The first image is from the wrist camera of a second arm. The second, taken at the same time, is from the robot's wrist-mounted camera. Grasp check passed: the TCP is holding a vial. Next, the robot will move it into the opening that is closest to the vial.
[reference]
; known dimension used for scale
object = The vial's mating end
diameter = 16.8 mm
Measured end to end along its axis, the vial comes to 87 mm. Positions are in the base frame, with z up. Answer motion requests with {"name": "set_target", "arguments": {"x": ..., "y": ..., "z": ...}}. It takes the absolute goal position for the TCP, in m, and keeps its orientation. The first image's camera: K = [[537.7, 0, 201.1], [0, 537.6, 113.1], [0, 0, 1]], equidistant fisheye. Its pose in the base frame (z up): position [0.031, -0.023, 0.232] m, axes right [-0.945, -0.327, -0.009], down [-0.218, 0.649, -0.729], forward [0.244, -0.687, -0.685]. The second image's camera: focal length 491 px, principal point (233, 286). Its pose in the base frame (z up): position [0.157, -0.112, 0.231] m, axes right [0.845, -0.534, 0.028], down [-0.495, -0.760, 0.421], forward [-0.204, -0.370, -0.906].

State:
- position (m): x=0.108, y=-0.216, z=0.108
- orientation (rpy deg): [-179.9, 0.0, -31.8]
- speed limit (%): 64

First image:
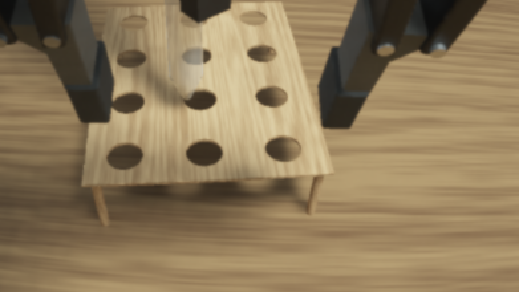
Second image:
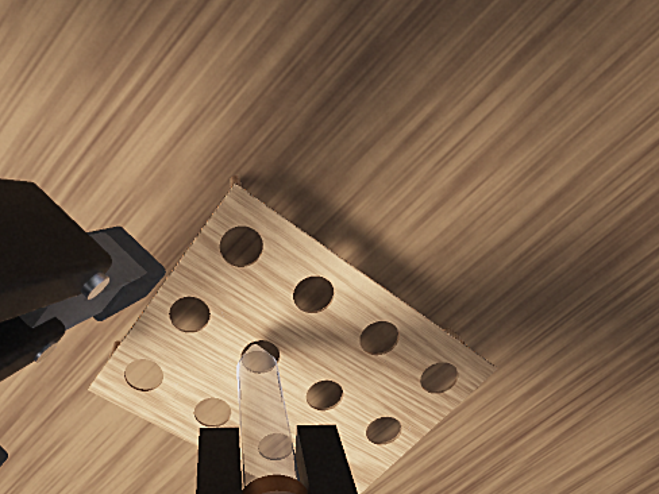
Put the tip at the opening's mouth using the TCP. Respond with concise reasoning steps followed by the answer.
Now at x=0.108, y=-0.216, z=0.108
Move by x=-0.003, y=-0.012, z=-0.011
x: 0.108 - 0.003 = 0.105
y: -0.216 - 0.012 = -0.228
z: 0.108 - 0.011 = 0.097
=> {"name": "set_target", "arguments": {"x": 0.105, "y": -0.228, "z": 0.097}}
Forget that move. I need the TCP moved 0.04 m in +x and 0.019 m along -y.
{"name": "set_target", "arguments": {"x": 0.148, "y": -0.235, "z": 0.108}}
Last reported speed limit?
64%
